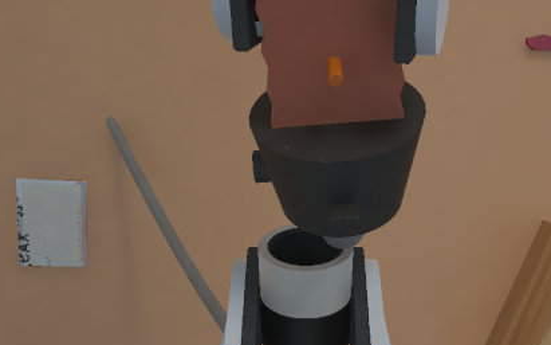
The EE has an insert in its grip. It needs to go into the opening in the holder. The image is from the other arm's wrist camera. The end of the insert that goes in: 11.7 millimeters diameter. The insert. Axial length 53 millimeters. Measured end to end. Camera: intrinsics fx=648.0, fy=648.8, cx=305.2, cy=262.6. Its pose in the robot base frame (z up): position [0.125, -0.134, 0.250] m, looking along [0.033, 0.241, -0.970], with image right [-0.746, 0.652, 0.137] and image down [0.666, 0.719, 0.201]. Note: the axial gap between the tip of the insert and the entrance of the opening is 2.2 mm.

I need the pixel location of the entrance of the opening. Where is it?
(305, 245)
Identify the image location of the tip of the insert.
(343, 236)
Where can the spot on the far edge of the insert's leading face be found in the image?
(343, 224)
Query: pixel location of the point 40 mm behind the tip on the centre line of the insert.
(331, 20)
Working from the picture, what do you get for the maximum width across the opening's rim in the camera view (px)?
70 px
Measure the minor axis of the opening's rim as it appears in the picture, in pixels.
35 px
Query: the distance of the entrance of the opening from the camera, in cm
11.9 cm
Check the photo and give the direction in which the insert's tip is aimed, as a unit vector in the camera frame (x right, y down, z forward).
[0.08, 0.72, 0.69]
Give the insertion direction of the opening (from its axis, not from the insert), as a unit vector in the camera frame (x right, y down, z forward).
[0.00, 0.85, 0.52]
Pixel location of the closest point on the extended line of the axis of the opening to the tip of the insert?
(305, 235)
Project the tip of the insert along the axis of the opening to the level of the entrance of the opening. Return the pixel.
(343, 246)
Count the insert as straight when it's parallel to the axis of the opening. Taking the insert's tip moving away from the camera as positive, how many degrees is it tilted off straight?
13°
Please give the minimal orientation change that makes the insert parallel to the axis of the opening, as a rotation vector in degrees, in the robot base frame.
[8, -9, -6]
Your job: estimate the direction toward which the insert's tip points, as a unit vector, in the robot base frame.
[0.44, 0.74, -0.52]
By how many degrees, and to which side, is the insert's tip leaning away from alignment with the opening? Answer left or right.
4 degrees, right
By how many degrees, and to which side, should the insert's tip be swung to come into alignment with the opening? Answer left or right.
4 degrees, left
